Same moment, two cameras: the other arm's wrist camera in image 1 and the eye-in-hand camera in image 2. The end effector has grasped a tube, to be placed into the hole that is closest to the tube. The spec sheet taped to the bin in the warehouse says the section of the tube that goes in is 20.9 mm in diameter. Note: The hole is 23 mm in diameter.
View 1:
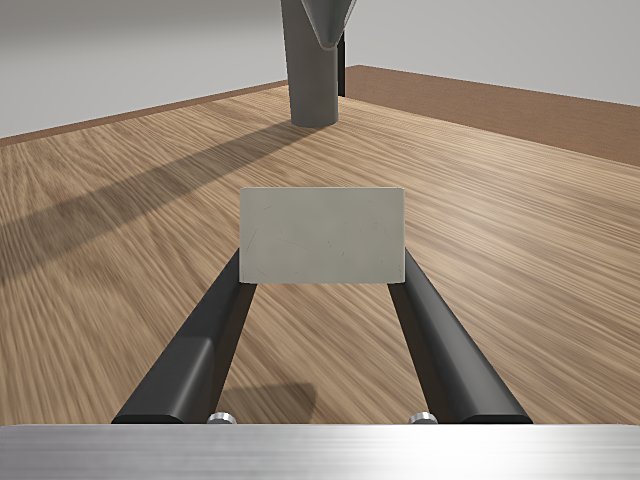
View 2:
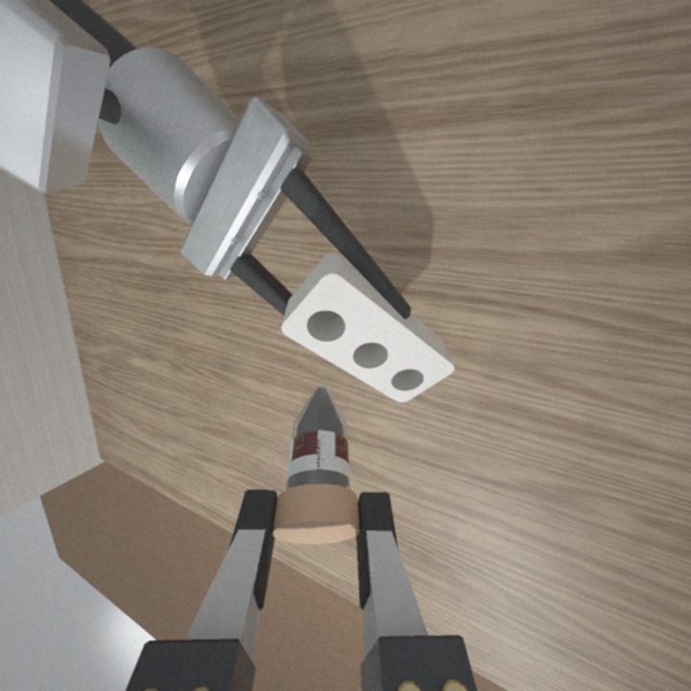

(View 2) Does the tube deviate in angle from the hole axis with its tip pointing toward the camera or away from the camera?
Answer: Toward

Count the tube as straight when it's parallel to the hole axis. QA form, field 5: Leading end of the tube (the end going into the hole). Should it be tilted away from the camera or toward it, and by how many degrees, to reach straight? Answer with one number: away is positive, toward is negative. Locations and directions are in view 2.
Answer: 1.9°

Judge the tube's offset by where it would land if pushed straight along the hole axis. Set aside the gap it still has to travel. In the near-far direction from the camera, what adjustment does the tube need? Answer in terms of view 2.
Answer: Move it farther from the camera.

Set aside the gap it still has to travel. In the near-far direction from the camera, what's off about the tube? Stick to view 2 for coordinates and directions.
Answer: It's too near the camera.

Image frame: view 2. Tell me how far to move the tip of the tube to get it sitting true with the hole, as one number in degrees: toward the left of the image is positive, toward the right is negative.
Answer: -1.6°

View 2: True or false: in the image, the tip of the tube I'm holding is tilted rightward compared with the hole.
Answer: False
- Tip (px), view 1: (328, 46)
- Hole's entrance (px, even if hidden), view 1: (335, 195)
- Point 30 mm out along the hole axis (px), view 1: (335, 107)
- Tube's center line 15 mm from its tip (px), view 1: (329, 3)
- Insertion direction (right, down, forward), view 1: [0.00, 1.00, 0.00]
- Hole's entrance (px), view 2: (326, 326)
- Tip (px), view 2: (321, 389)
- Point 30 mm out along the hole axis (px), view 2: (323, 362)
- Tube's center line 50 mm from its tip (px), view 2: (317, 520)
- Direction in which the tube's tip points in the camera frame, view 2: [-0.04, -0.67, 0.74]
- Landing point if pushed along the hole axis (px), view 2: (326, 322)
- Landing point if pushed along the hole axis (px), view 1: (328, 194)
